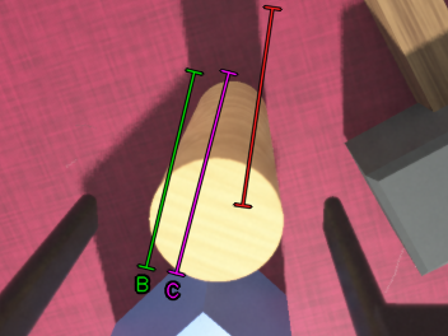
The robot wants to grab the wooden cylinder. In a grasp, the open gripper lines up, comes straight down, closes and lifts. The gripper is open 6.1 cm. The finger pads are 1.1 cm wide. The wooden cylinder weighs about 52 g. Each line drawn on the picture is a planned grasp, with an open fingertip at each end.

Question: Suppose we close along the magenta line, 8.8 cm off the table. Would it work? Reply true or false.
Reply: true
